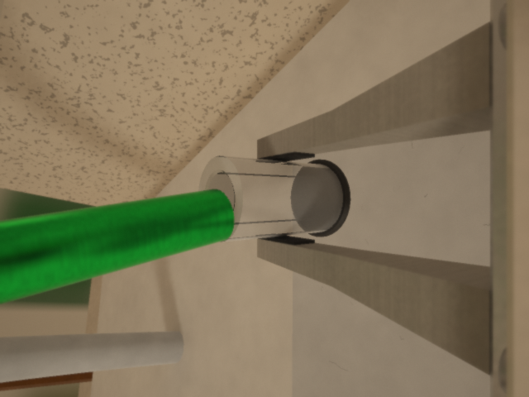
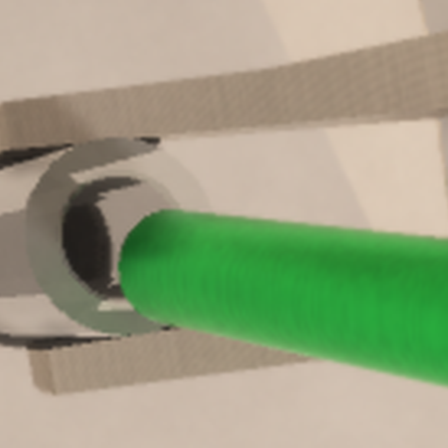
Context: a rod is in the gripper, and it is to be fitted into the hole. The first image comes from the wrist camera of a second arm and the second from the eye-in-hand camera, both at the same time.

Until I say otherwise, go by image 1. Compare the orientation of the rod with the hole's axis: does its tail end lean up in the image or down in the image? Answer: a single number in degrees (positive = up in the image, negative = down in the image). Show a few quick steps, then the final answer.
Tip at (217, 214)
30 mm back along its center line: (73, 245)
If it were straight, that would be at (68, 221)
The difference has a component of 24.3 px down in the image
At about 5.84 px/mm, that's 24.3 / 5.84 = 4.2 mm
Its tail end leans asin(4.2 / 30) = 8° that way, so its tip points up in the image
Final answer: -8
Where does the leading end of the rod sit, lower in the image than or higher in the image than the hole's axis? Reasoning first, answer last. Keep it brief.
Tip at (217, 214), hole at (218, 198)
Gap along the axis ≈ 2.3 mm
Pushed straight in, it lands at (226, 214)
Its miss has a component of 15.9 px down in the image
Scale that way ≈ 4.2 px/mm
Offset = 15.9 / 4.2 = 3.8 mm
Final answer: Lower
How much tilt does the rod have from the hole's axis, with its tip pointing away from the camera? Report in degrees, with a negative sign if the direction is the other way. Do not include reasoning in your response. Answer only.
+5
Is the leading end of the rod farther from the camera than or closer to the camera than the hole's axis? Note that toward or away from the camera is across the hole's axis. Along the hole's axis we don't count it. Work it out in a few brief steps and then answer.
Image 1: tip at (217, 214), hole at (218, 198)
Image 2: tip at (171, 266), hole at (125, 237)
Let g be the gap along the axis, d the offset away from image 1's camera, and s the offset downward in image 1
s ≈ 3.8 mm
In image 1 it looks 0.2 mm out along the axis: 0.86 g + 0.51 d - 0.01 s = 0.2
In image 2 it looks 4.1 mm out along the axis: 0.36 g - 0.93 d + 0.01 s = 4.1
Solving: g = 2.3 mm, d = -3.5 mm
Final answer: Closer
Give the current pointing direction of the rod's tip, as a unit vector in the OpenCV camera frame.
[0.71, -0.14, 0.69]
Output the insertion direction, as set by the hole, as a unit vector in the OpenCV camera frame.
[0.78, 0.00, 0.62]
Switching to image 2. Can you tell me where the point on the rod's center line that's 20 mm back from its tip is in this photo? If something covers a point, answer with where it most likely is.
(277, 284)
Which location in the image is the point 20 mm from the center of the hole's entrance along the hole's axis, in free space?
(205, 224)
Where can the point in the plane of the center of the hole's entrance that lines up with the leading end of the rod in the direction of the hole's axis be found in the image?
(162, 267)
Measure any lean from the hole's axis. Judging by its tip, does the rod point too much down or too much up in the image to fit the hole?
up
